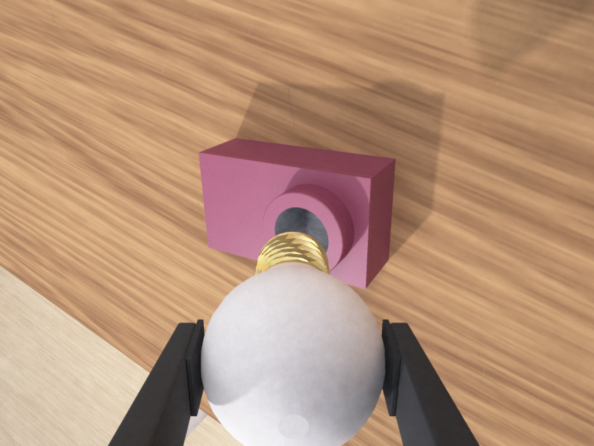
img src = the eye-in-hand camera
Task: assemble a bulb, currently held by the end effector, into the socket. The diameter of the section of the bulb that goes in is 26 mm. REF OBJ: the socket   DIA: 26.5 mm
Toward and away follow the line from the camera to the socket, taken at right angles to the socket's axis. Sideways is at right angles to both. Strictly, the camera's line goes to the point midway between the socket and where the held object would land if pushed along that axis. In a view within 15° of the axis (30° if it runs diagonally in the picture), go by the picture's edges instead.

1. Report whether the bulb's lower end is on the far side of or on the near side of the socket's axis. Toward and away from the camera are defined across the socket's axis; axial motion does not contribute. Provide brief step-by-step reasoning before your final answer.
Leading end at [292, 262], socket at [300, 236]
Gap along the axis ≈ 31.0 mm
Pushed straight in, it lands at [329, 230]
Its miss has a component of 25.7 px to the near side
Scale that way ≈ 1.9 px/mm
Offset = 25.7 / 1.9 = 13.5 mm
Answer: Near side

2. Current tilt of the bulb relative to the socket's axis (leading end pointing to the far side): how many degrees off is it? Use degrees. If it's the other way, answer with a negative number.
23

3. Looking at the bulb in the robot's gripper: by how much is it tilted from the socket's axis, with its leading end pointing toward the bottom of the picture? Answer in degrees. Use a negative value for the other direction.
-19
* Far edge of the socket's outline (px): [283, 251]
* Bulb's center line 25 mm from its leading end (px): [292, 297]
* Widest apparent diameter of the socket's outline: 61 px
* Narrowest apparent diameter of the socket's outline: 48 px
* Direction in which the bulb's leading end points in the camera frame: [0.00, -0.36, 0.93]
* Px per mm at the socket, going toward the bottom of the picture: 2.3
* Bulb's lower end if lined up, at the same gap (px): [261, 267]
